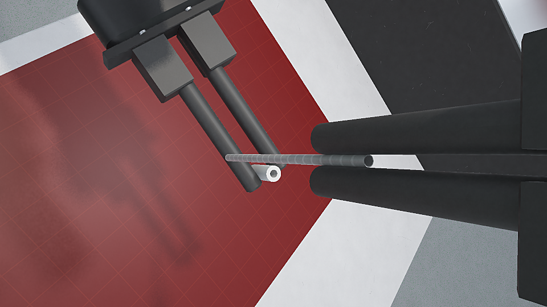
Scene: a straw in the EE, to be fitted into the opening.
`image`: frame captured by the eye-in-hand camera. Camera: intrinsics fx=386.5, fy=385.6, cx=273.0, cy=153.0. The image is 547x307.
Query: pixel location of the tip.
(228, 157)
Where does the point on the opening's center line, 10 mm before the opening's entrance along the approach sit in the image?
(280, 174)
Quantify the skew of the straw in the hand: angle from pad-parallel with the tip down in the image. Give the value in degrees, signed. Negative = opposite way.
0
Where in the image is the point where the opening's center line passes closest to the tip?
(273, 173)
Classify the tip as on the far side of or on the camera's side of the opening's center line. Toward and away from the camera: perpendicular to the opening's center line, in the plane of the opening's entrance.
Camera's side
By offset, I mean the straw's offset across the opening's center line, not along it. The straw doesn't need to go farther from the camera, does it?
Yes, it does.
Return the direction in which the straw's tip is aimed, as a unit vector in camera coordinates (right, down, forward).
[-0.47, 0.00, 0.88]
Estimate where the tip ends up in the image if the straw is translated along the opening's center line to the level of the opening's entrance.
(228, 157)
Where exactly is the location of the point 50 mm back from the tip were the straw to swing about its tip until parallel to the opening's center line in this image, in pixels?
(262, 158)
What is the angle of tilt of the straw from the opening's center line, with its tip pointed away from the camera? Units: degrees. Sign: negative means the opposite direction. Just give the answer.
-2
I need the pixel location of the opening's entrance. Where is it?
(273, 173)
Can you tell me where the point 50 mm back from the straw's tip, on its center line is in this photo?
(265, 158)
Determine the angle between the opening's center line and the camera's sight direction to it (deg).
27 degrees
